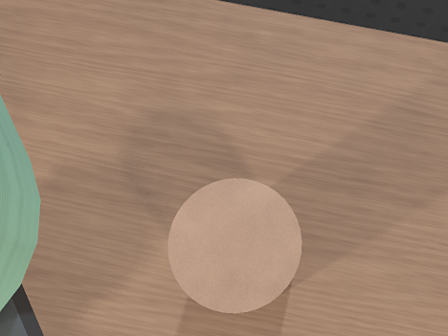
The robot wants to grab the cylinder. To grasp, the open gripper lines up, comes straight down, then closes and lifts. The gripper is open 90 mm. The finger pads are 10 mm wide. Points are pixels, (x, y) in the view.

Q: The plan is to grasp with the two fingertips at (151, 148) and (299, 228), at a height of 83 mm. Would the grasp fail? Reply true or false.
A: true
